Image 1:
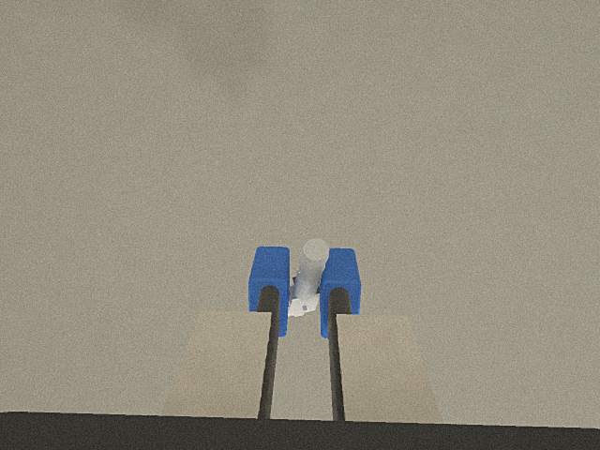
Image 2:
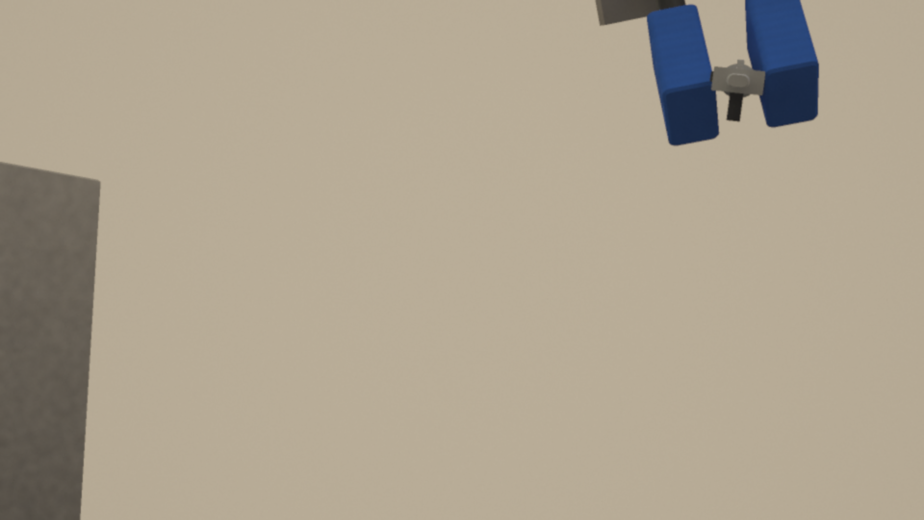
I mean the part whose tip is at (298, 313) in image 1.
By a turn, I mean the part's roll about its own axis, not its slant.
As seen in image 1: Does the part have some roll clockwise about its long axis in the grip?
No

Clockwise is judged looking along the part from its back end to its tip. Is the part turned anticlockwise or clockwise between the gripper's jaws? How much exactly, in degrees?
17° anticlockwise
